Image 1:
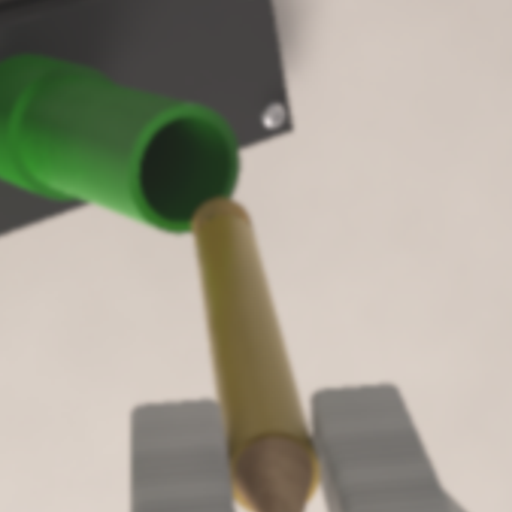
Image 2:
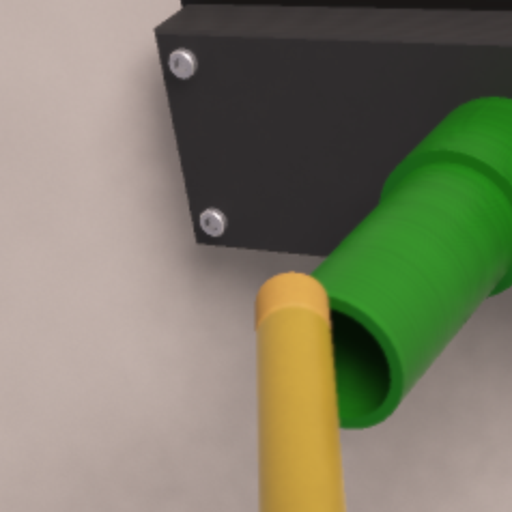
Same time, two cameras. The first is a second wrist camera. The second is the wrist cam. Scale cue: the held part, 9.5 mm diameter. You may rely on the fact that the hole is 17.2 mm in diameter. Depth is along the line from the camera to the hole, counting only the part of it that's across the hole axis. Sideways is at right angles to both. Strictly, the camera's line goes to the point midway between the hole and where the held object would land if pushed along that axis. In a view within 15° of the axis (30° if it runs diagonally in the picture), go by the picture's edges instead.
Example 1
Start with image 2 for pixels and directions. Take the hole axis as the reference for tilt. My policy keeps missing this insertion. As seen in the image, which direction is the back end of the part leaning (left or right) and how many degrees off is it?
Right, 22 degrees

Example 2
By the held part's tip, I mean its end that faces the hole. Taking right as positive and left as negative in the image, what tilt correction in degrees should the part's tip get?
22°

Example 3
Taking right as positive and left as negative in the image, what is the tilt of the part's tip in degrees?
-22°

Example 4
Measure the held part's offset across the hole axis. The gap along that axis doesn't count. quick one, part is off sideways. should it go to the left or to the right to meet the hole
to the right

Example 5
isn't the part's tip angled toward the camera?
no

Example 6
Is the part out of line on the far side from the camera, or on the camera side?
On the camera side, 5 mm.

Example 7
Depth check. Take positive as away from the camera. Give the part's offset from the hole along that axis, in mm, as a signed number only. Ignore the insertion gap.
-5

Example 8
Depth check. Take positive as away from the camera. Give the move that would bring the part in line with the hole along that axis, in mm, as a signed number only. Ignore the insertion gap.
+5
